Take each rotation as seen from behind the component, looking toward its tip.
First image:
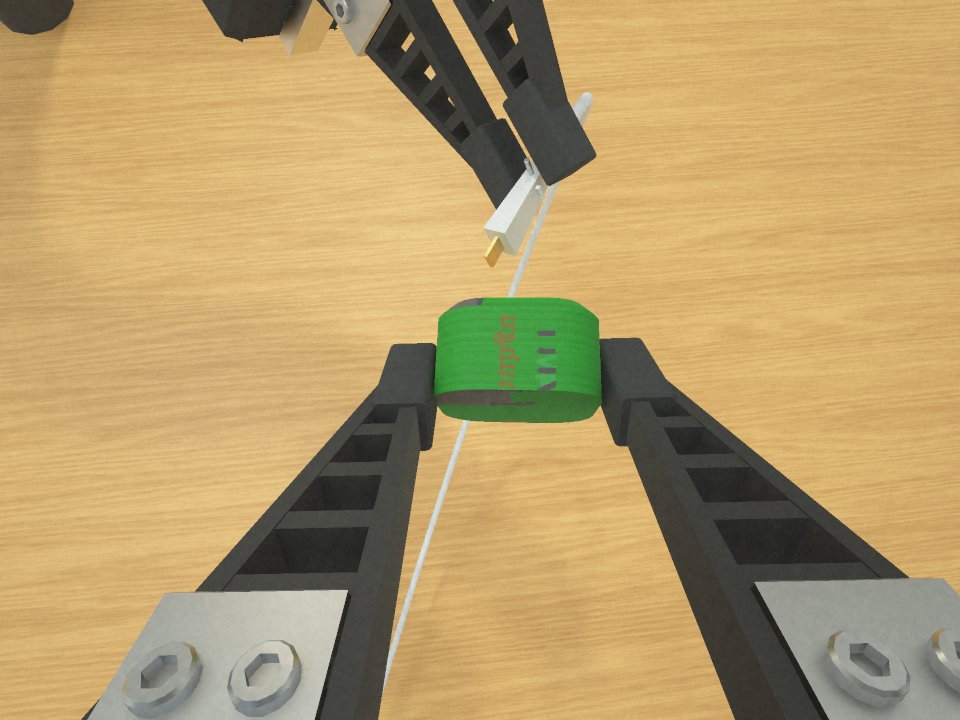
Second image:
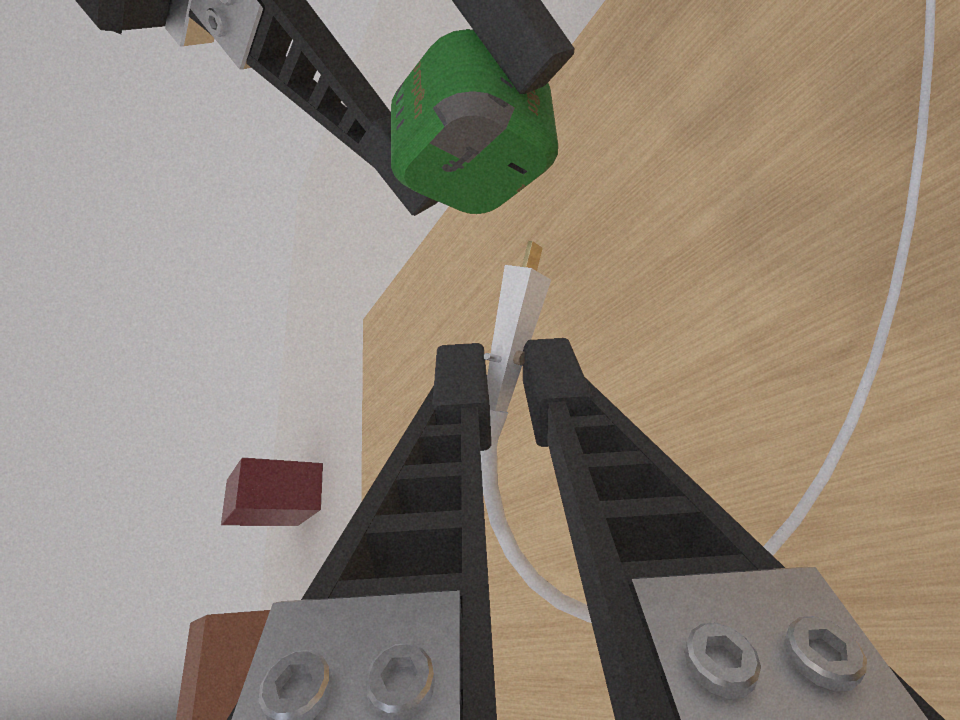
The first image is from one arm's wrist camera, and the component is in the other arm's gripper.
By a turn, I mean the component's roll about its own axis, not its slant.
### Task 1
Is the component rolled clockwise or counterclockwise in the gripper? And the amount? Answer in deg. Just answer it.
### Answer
35.0° counterclockwise
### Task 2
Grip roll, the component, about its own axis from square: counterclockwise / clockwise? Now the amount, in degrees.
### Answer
35.0° counterclockwise
